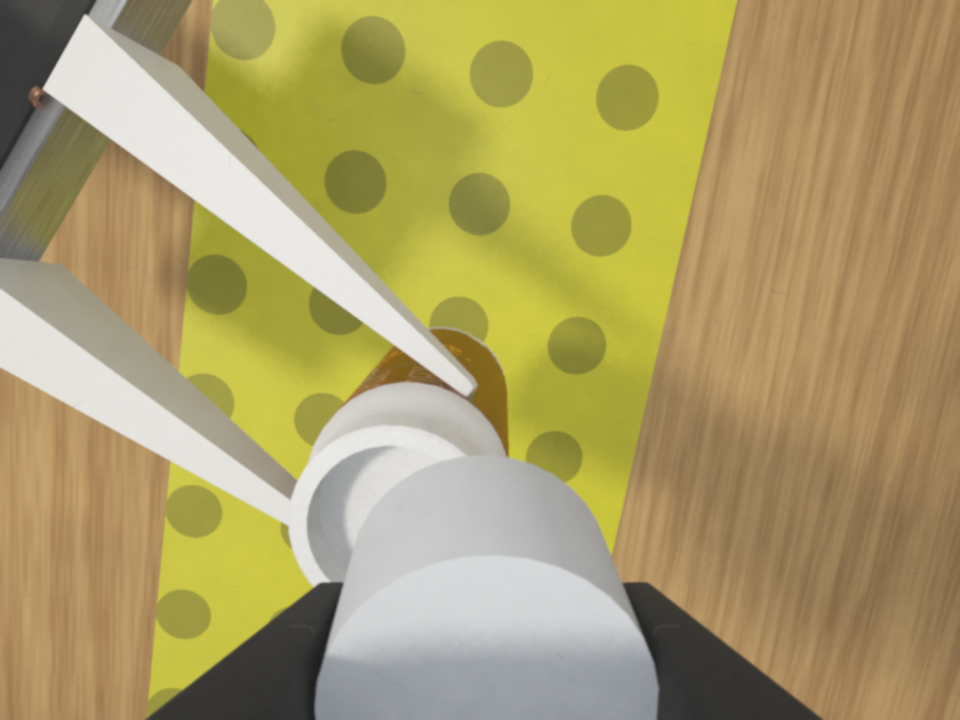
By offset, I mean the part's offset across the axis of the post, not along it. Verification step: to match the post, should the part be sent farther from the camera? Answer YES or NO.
NO
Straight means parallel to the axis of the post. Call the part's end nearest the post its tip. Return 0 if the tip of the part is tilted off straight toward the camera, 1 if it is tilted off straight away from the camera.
0
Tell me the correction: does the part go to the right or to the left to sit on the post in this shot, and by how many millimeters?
To the left, 15.7 millimeters
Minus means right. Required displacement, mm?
15.7 mm
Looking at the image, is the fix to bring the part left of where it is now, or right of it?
The fix is to bring it left.
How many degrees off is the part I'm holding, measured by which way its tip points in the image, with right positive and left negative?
-4°
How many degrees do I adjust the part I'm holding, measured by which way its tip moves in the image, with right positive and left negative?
4°
